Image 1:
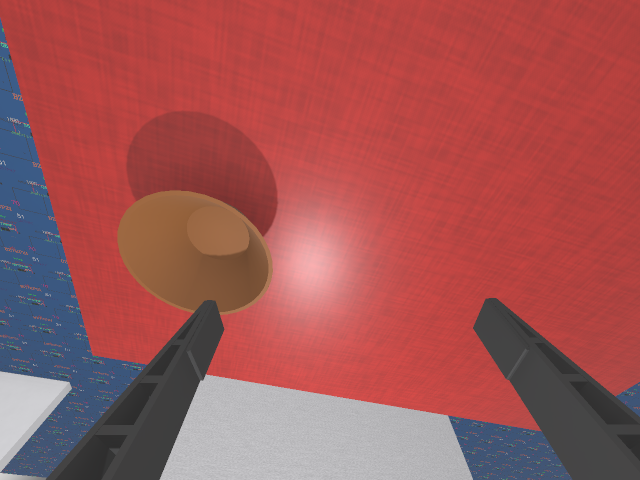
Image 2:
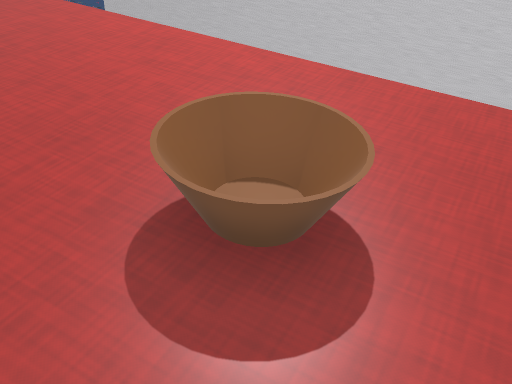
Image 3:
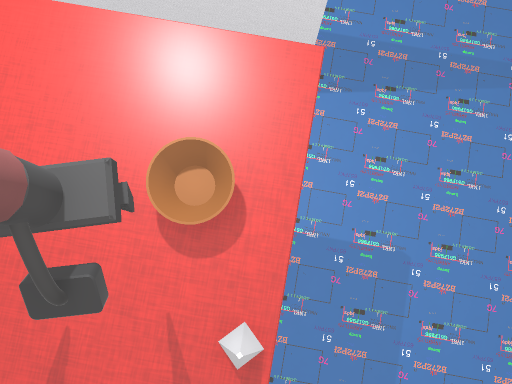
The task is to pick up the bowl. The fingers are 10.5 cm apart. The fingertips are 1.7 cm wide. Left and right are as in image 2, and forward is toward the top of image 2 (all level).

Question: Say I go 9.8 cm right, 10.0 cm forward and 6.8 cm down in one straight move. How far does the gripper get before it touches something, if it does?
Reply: All the way
